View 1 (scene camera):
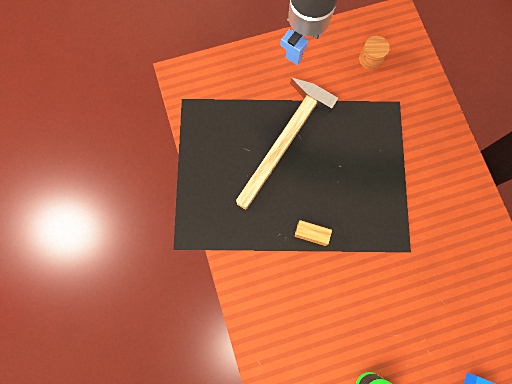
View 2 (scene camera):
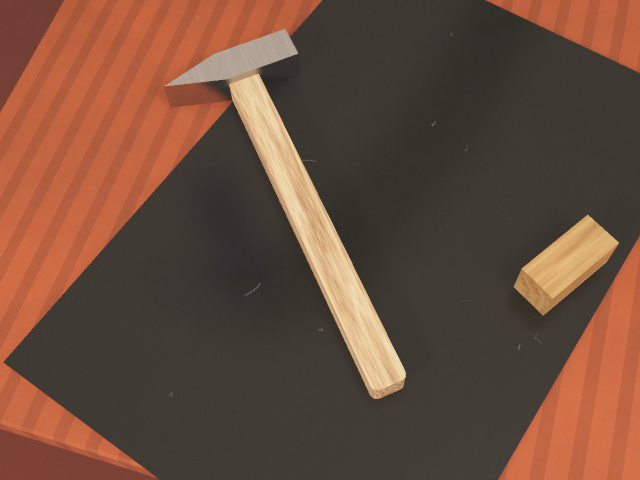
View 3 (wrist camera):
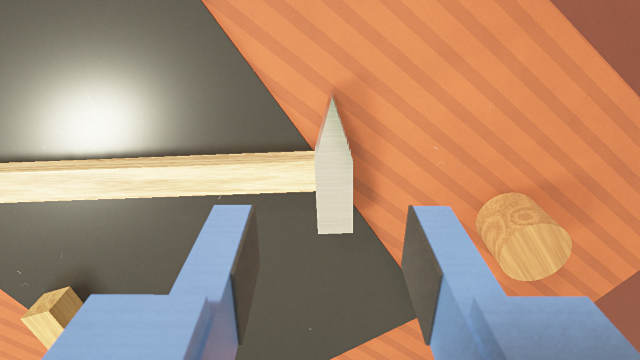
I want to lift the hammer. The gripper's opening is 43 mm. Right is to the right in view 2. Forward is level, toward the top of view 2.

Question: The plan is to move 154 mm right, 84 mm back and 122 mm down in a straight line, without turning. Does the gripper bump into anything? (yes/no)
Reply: no
